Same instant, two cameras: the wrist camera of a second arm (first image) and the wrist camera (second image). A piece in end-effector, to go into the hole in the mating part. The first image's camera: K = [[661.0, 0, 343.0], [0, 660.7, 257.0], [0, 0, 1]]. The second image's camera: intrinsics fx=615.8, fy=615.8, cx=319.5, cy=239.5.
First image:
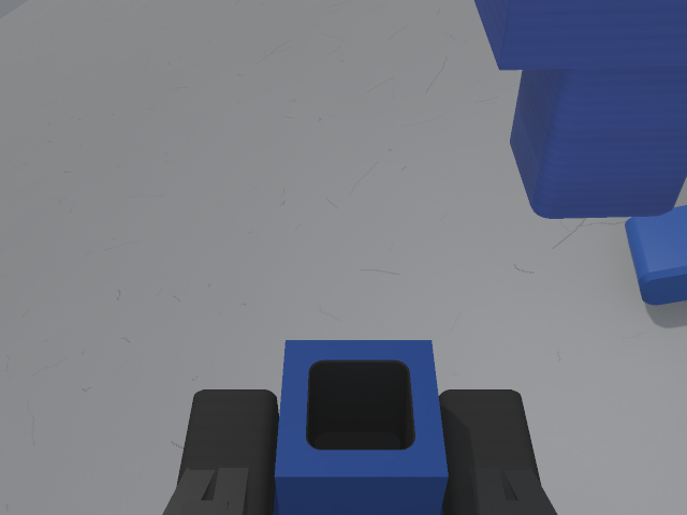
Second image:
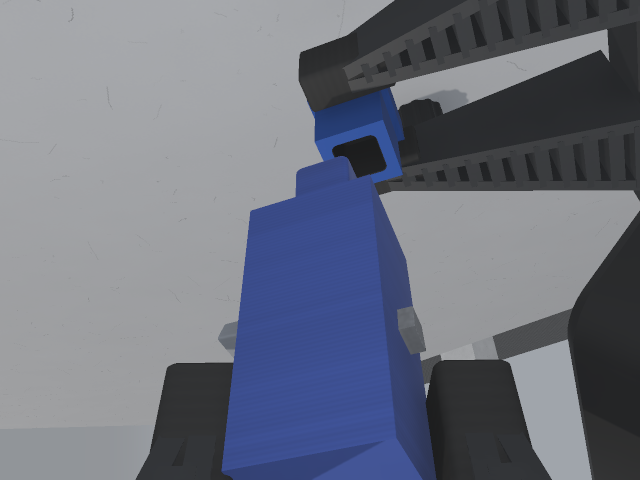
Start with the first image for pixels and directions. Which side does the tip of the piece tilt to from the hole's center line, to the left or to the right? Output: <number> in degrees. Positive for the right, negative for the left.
1
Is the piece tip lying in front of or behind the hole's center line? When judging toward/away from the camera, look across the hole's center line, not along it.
behind
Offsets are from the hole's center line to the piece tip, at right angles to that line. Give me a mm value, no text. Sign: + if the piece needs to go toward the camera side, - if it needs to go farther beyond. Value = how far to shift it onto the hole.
5.2
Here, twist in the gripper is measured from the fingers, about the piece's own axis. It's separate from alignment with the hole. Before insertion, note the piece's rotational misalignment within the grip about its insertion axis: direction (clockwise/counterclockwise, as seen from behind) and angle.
Counterclockwise, 21°
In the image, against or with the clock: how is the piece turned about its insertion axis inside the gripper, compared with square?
against the clock
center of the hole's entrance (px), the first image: (359, 402)
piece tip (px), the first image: (585, 176)
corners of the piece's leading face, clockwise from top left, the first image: (509, 141), (629, 138), (672, 215), (535, 219)
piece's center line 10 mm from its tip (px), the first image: (623, 42)
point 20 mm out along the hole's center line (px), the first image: (364, 252)
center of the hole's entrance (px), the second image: (359, 158)
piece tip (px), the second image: (329, 181)
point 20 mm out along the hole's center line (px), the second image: (364, 218)
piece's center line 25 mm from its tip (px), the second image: (332, 291)
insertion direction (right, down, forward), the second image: [0.00, -0.69, 0.73]
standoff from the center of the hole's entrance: 26.0 mm
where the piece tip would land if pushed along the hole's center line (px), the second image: (328, 102)
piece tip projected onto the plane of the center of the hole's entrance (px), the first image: (517, 389)
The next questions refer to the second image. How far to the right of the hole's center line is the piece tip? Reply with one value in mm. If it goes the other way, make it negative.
-6.0
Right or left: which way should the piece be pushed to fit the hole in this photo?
It should be pushed to the right.
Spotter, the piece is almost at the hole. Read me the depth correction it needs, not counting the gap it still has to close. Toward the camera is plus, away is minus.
-14.3 mm
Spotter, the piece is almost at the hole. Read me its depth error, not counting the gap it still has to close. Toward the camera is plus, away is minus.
+14.3 mm
